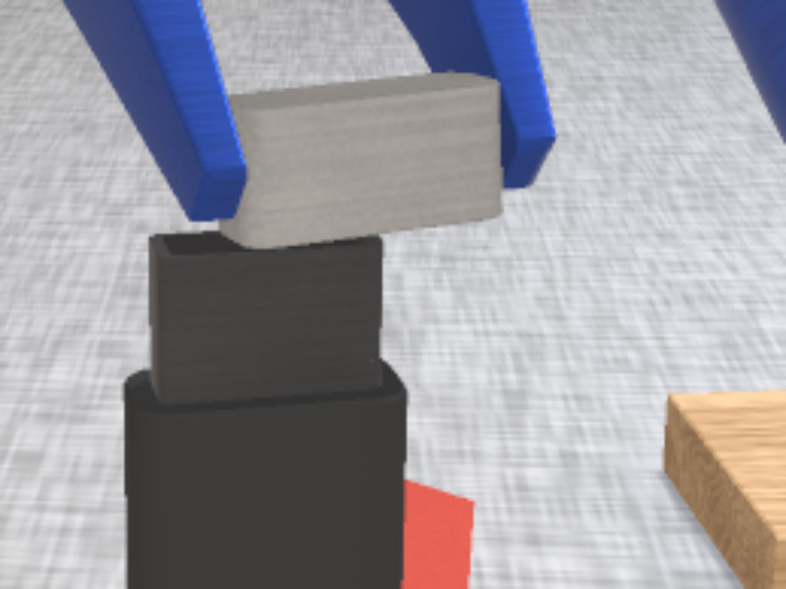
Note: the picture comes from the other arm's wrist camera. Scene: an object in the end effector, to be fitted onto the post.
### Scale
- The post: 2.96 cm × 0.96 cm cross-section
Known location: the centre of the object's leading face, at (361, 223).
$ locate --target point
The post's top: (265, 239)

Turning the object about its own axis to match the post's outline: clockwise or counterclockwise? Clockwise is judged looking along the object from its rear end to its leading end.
clockwise
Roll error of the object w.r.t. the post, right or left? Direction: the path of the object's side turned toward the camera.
right
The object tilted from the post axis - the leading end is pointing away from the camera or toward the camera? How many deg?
toward, 5.8°
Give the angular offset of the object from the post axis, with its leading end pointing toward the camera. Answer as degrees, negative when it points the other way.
5.8
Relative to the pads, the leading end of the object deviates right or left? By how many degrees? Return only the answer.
right, 1.2°
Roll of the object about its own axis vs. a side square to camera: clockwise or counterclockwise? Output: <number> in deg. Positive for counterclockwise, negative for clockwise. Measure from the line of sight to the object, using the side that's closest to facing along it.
22.1
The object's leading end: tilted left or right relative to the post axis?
right
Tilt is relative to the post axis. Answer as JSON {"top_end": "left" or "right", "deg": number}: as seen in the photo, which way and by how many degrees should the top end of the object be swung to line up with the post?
{"top_end": "right", "deg": 3.6}
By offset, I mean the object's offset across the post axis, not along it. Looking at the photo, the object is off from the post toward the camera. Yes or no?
Yes
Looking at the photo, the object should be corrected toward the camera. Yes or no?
No
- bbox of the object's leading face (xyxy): [210, 196, 514, 252]
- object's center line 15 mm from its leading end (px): (355, 104)
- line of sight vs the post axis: 71.2°
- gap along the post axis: 5 mm
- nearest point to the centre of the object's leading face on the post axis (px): (265, 204)
